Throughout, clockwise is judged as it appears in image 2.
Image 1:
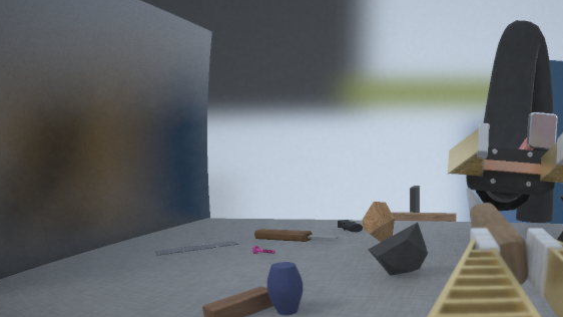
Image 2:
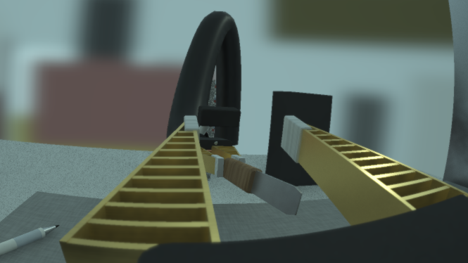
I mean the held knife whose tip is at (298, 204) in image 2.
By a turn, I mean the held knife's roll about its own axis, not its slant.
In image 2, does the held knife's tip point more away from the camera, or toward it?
Toward

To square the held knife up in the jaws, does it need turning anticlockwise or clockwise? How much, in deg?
11° anticlockwise
